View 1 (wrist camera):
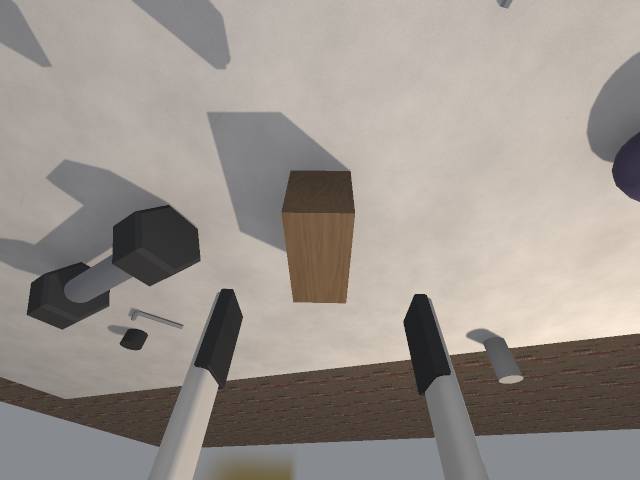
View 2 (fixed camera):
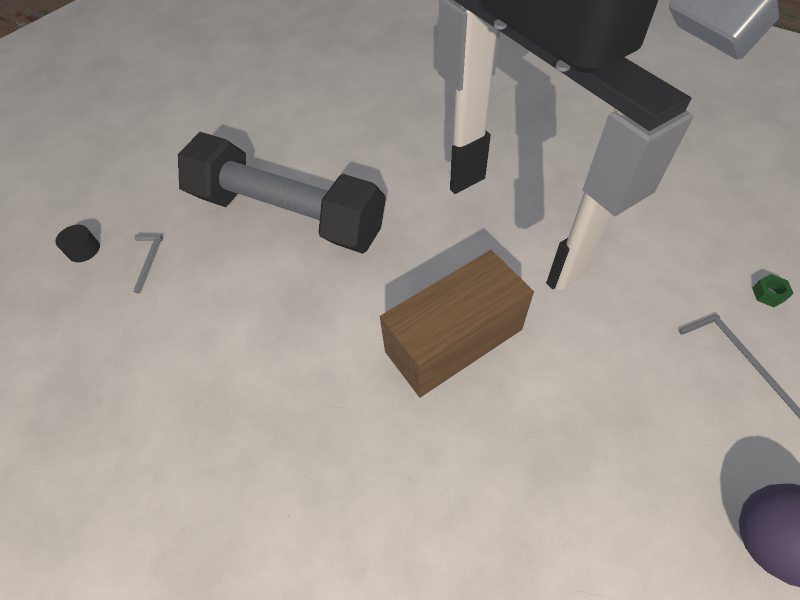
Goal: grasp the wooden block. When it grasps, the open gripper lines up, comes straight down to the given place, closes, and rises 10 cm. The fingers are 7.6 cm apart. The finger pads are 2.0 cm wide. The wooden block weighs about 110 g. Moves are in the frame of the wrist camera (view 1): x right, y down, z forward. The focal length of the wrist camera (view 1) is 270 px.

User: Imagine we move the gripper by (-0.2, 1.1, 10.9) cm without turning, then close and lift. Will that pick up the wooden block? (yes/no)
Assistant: yes
